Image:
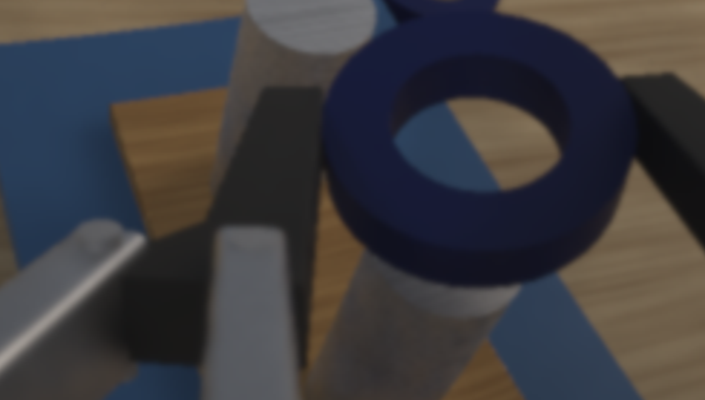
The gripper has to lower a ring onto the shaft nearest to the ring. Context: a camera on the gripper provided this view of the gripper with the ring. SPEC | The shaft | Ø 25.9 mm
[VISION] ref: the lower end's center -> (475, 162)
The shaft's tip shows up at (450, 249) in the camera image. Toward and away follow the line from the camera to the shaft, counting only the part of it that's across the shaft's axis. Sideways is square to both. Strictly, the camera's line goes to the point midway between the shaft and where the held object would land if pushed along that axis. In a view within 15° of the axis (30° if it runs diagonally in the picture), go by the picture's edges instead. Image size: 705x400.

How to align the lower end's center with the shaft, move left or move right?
Right

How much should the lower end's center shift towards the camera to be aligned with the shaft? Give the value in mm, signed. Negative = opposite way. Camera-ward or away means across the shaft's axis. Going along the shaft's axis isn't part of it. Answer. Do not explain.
5.5

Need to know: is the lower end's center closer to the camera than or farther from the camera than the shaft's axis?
Farther

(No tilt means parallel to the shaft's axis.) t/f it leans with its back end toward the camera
true

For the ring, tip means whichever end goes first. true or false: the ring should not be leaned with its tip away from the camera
true

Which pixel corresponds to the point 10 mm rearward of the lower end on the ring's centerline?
(480, 122)

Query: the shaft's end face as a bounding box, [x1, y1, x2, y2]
[371, 186, 526, 317]

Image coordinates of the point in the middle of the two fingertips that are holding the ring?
(473, 114)

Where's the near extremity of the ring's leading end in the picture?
(417, 279)

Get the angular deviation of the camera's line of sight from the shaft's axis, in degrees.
36°

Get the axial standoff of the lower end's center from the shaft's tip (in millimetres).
15.9 mm

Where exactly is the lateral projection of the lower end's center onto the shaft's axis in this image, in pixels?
(479, 194)

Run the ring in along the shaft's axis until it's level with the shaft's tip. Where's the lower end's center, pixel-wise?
(447, 218)
